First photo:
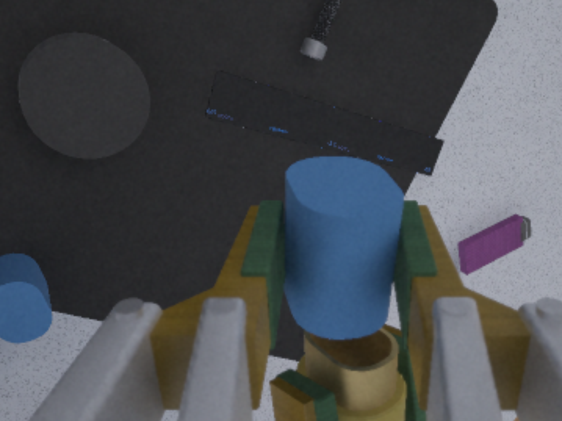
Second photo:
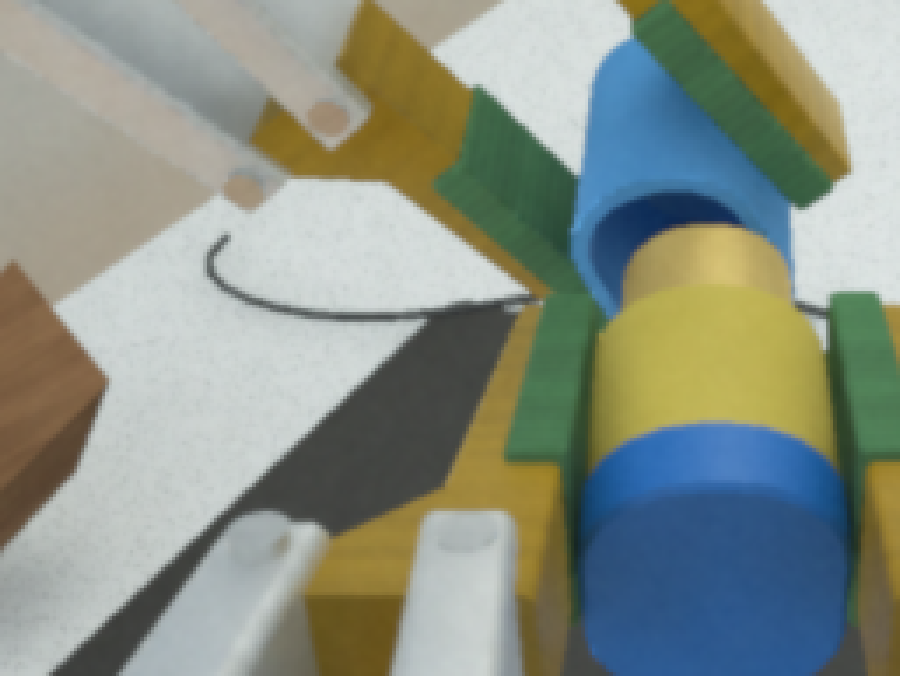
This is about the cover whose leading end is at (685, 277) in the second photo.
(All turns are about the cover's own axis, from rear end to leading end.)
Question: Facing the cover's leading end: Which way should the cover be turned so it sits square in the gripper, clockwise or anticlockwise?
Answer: anticlockwise
